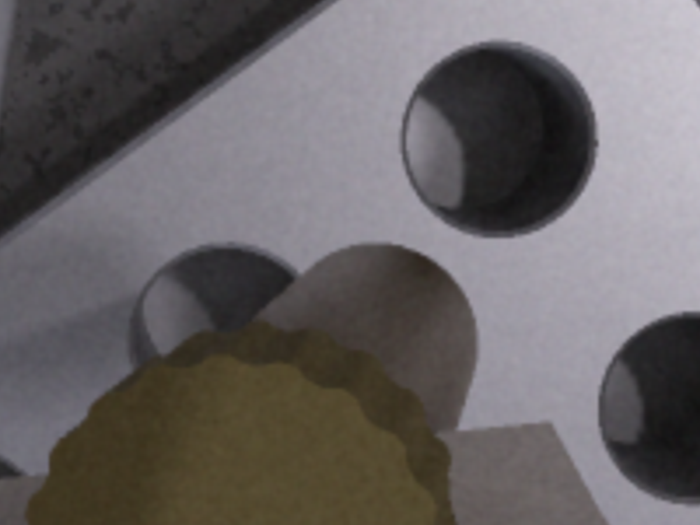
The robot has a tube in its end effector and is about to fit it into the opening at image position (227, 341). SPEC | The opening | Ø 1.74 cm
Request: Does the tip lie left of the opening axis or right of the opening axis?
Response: Right

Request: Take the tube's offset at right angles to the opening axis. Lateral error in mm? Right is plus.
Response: 10 mm

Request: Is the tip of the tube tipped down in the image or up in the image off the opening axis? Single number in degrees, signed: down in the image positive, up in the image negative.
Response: -1

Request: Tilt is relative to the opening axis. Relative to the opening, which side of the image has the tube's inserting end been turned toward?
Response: Right

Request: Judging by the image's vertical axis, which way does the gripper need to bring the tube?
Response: Down
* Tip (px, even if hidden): [378, 341]
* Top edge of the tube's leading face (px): [378, 251]
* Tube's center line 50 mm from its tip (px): [275, 500]
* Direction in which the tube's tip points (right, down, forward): [0.14, -0.07, 0.99]
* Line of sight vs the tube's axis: 11 deg

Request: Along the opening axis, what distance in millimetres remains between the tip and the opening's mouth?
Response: Can't tell exactly from nearly end-on: about 40 to 61 mm. A side view would help.
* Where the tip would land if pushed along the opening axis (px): [338, 273]
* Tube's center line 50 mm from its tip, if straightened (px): [466, 491]
